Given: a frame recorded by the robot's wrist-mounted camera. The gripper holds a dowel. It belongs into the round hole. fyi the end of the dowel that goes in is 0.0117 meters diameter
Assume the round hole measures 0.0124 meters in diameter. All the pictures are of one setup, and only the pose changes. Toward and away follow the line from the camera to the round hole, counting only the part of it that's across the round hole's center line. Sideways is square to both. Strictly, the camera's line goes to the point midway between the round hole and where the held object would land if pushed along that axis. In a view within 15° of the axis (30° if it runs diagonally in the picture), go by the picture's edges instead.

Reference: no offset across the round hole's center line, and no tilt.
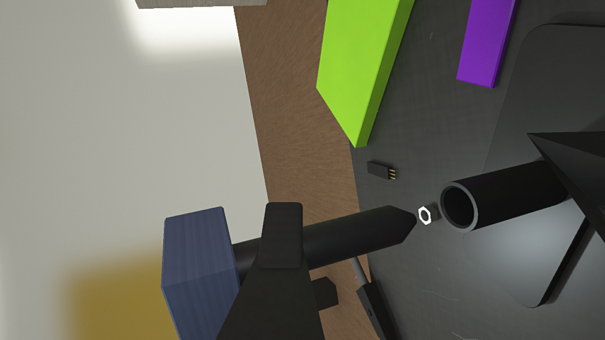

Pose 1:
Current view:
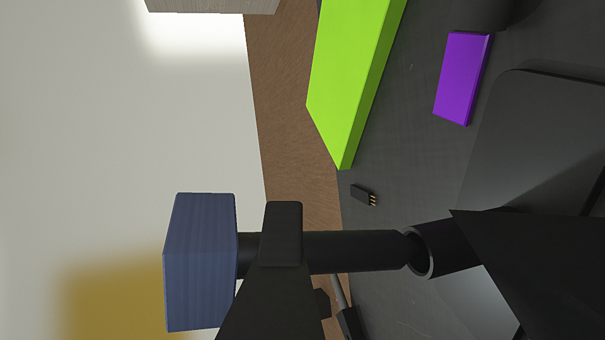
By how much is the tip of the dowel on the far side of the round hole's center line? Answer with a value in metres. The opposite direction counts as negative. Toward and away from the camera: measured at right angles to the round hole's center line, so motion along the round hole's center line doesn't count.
-0.0019
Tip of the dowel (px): (415, 248)
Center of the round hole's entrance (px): (414, 253)
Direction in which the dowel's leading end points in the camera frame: [0.96, 0.04, 0.28]

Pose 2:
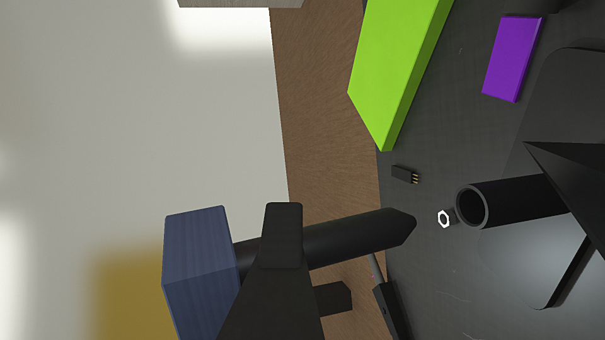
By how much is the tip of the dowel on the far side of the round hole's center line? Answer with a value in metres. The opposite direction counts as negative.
-0.0101
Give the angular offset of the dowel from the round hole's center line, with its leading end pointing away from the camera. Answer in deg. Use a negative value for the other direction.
4
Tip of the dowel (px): (412, 221)
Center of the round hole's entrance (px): (469, 207)
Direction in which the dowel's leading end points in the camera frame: [0.94, -0.17, 0.29]

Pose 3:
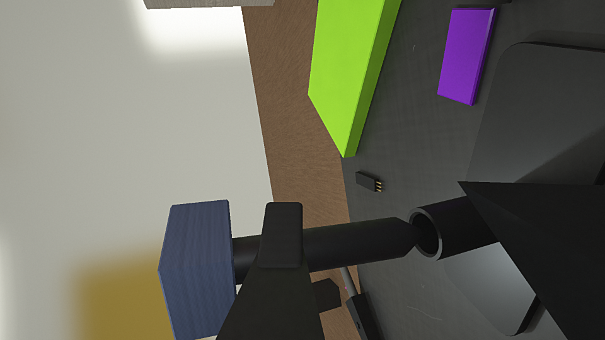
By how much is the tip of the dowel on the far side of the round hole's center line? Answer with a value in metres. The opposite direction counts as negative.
-0.0017
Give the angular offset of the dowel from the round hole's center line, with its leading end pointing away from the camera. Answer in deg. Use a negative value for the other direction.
0
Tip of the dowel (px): (418, 233)
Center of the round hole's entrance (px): (422, 234)
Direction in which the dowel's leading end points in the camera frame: [0.97, -0.08, 0.24]

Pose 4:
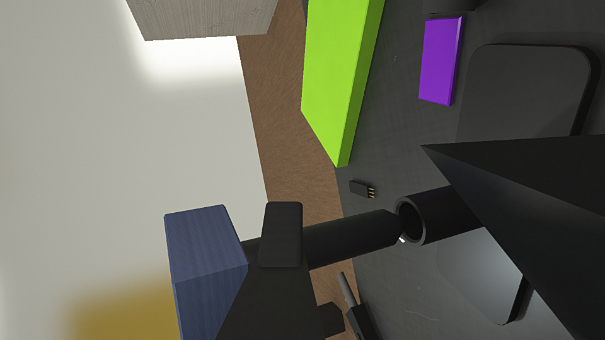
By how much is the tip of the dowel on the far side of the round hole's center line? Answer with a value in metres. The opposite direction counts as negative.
-0.0001
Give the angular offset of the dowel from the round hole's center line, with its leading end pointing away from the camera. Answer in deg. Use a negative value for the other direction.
8
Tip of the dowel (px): (402, 222)
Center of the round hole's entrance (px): (408, 221)
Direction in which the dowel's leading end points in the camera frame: [0.90, -0.13, 0.41]

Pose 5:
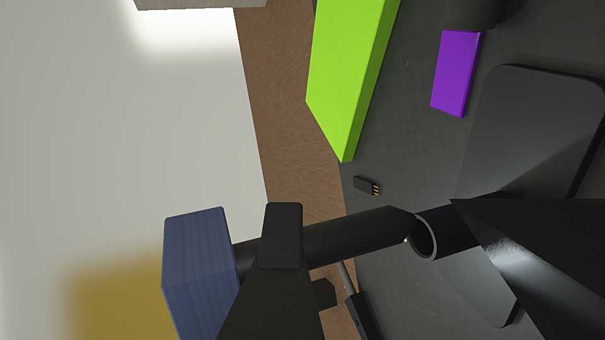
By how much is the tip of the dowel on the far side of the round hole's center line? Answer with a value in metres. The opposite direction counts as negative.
-0.0111
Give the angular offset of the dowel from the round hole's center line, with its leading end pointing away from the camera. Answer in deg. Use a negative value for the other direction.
0
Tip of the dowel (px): (412, 218)
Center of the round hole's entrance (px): (419, 237)
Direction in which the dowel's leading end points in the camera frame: [0.94, -0.18, 0.28]

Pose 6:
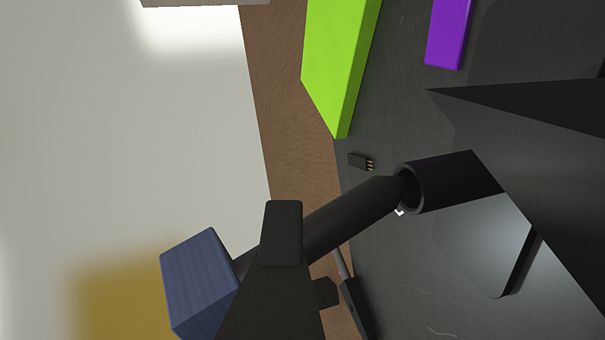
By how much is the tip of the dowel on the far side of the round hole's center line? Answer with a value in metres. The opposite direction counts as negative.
-0.0013
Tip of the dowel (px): (401, 181)
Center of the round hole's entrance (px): (406, 189)
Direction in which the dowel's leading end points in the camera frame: [0.84, -0.46, 0.27]
